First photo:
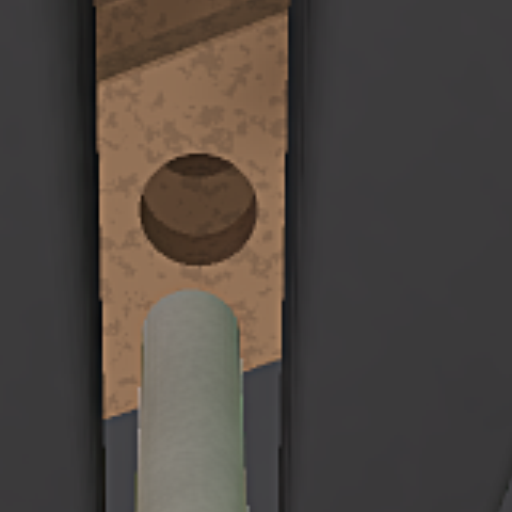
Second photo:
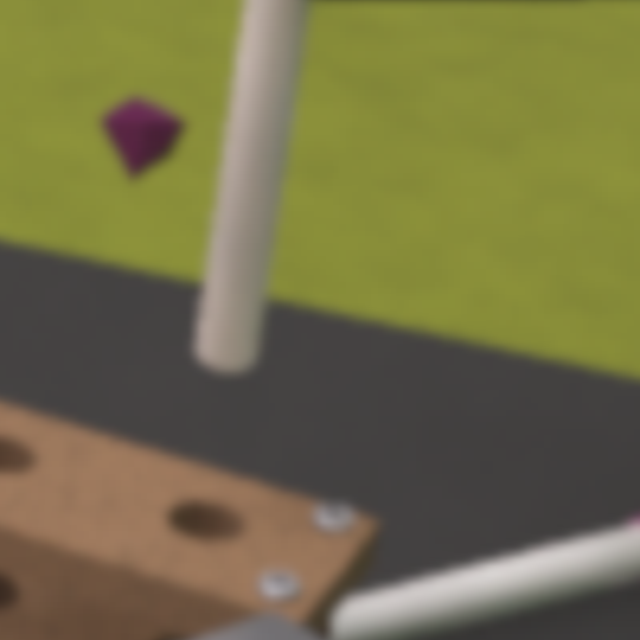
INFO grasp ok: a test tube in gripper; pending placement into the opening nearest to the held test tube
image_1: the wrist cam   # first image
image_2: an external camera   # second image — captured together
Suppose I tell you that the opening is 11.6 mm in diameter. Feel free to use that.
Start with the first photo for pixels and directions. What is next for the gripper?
It's lined up and straight, so slide it straight in.
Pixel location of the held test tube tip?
[190, 330]
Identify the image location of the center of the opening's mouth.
[198, 210]
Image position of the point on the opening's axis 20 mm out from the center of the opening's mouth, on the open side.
[198, 298]
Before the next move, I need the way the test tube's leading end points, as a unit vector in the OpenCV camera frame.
[0.00, -0.61, 0.79]
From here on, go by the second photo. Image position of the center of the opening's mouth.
[206, 521]
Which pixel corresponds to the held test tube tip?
[225, 357]
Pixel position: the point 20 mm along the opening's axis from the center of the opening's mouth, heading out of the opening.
[224, 399]
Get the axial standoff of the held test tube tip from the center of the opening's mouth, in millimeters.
26.4 mm
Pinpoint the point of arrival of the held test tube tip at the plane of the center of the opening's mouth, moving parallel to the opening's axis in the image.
[201, 519]
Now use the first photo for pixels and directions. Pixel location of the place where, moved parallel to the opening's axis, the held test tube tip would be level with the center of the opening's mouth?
[190, 212]
